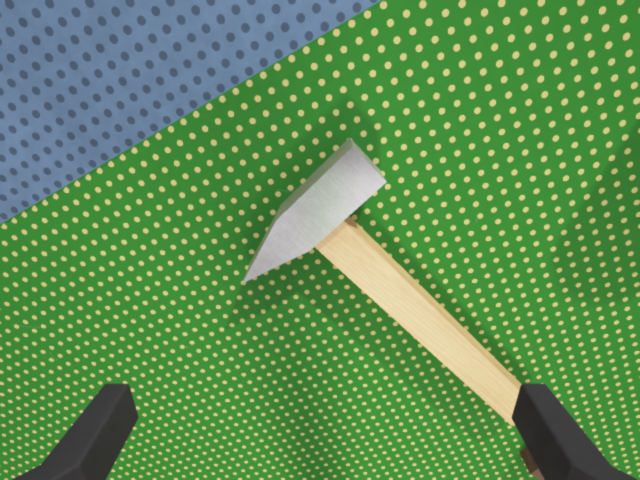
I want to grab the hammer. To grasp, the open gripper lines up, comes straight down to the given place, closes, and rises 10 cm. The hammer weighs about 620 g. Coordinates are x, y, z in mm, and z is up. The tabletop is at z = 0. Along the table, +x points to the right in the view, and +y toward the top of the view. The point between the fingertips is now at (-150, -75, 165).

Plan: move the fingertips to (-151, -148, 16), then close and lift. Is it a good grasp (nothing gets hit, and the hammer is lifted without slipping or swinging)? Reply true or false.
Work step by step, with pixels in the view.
Open fingertips: (249, 307) and (394, 307)
Their height above the table: 16 mm
Way in: a finger hits the hammer at (404, 303).
Answer: false
